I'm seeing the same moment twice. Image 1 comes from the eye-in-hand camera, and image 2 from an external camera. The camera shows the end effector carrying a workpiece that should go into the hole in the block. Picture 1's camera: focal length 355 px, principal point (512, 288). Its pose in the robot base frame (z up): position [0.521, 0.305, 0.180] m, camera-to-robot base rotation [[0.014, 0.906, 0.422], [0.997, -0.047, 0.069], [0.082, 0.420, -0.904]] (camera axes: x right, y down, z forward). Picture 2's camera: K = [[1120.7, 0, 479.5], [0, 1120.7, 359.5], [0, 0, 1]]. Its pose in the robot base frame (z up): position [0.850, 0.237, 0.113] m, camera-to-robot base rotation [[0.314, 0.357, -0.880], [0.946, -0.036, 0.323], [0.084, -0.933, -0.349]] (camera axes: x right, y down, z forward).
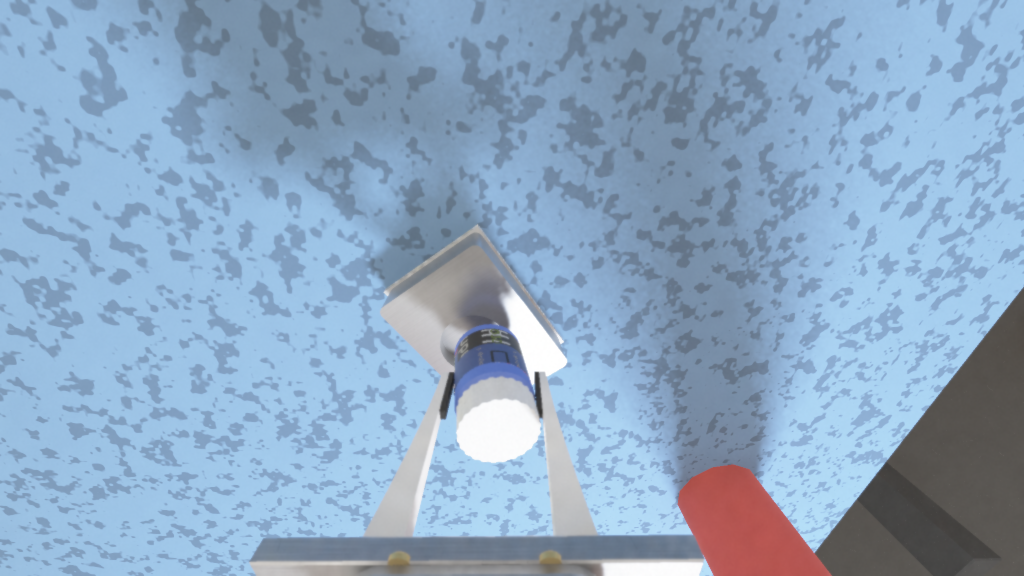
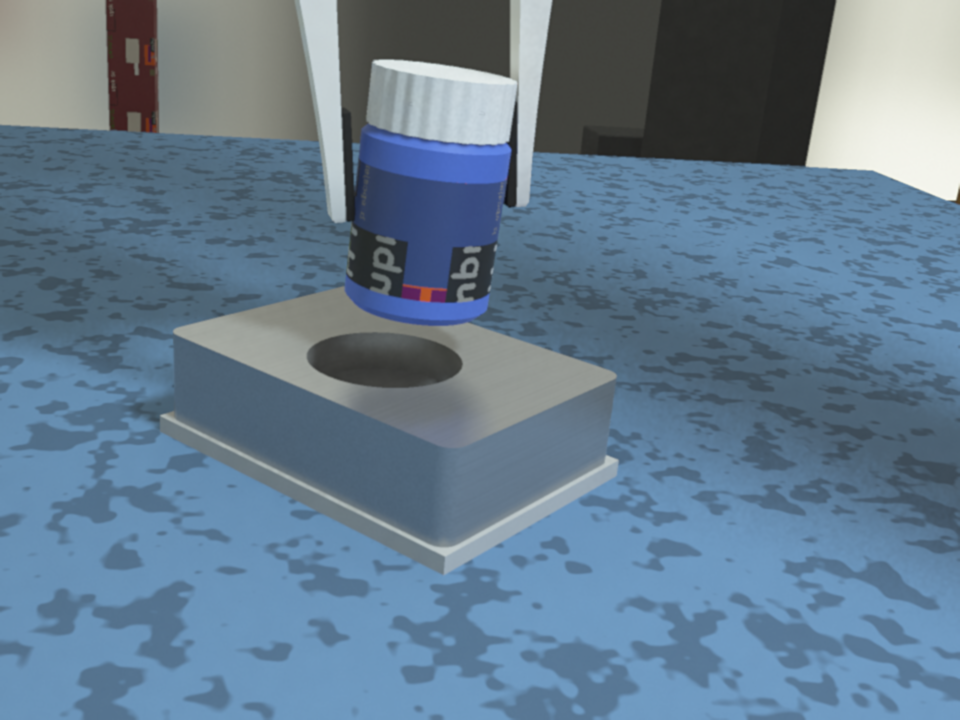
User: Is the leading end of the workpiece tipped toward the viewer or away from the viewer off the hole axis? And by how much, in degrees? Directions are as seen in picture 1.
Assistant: 0°
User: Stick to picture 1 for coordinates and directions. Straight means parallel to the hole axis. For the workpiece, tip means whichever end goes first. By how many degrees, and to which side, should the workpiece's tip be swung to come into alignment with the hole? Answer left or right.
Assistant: 4 degrees, right
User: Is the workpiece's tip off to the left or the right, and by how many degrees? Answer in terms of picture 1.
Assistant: The left, 4°
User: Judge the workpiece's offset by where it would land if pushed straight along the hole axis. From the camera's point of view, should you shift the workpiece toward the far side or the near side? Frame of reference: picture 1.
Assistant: The far side
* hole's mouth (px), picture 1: (473, 344)
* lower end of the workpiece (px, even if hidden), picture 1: (487, 350)
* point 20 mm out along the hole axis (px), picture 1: (473, 368)
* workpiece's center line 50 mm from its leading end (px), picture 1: (499, 430)
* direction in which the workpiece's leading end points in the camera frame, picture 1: [-0.14, -0.41, 0.90]
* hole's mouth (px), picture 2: (385, 358)
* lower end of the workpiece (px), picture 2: (415, 305)
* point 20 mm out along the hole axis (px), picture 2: (390, 271)
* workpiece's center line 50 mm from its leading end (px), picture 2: (444, 76)
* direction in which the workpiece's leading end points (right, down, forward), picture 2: [-0.14, 0.93, 0.33]
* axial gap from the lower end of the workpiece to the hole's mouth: 11.0 mm
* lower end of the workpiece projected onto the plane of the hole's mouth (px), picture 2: (412, 351)
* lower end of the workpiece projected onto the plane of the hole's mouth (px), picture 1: (487, 338)
